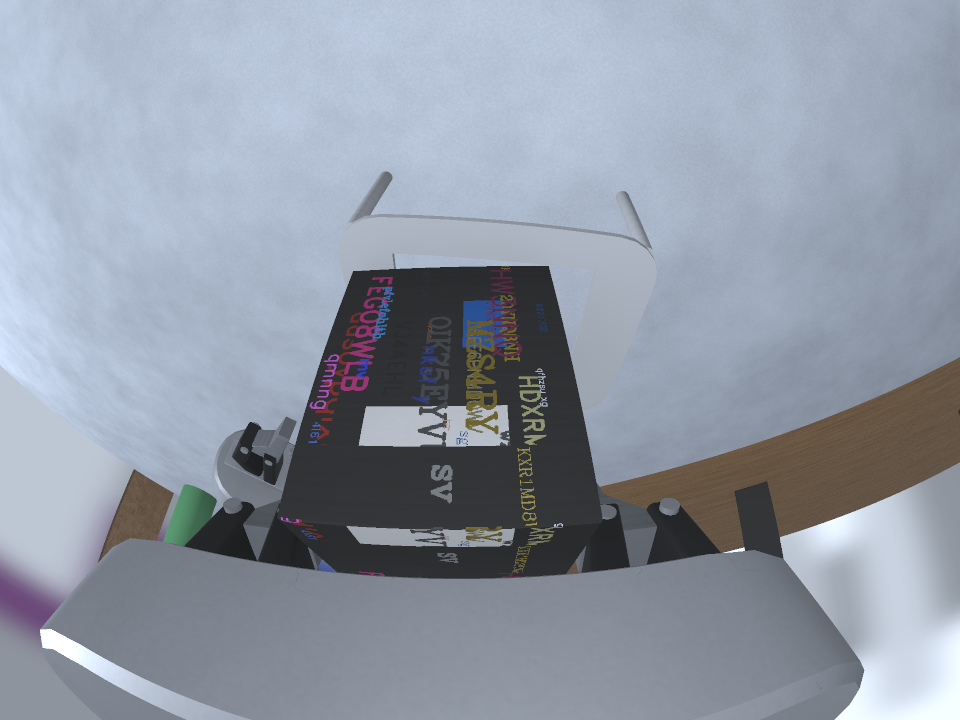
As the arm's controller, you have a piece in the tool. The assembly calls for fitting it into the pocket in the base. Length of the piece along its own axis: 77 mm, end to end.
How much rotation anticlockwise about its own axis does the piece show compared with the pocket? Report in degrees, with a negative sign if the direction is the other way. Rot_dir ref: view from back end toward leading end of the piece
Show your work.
Across its leading end, its midline runs from (370, 340) to (540, 337)
Matched to the pocket, that would run from (370, 337) to (539, 340)
So it's rolled about 3° anticlockwise
=> +3

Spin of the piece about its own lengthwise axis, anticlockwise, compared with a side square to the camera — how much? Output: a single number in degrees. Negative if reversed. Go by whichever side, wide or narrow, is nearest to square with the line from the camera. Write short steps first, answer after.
Across its leading end, its midline runs from (370, 340) to (540, 337)
Square to the camera, that would run from (369, 335) to (539, 342)
So it's rolled about 5° anticlockwise
=> +5

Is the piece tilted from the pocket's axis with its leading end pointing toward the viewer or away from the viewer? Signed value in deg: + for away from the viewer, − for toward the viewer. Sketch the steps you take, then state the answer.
Leading end at (454, 338)
50 mm back along its center line: (449, 470)
If it were straight, that would be at (431, 473)
The difference has a component of 4.5 px toward the viewer
At about 1.57 px/mm, that's 4.5 / 1.57 = 2.9 mm
Its back end leans asin(2.9 / 50) = 3° that way, so its leading end points away from the viewer
=> +3

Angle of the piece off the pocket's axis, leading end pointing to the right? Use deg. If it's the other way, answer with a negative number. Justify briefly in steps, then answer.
Leading end at (454, 338)
50 mm back along its center line: (449, 470)
If it were straight, that would be at (431, 473)
The difference has a component of 17.7 px to the right
At about 3.78 px/mm, that's 17.7 / 3.78 = 4.7 mm
Its back end leans asin(4.7 / 50) = 5° that way, so its leading end points to the left
=> -5

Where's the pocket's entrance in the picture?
(488, 332)

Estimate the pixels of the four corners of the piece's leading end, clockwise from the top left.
(353, 270), (548, 265), (533, 391), (385, 393)

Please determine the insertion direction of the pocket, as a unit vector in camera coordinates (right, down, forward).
[0.09, -0.75, 0.65]

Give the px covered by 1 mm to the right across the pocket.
2.9

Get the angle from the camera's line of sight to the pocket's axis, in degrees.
45°

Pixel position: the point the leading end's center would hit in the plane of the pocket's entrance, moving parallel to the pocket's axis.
(456, 329)
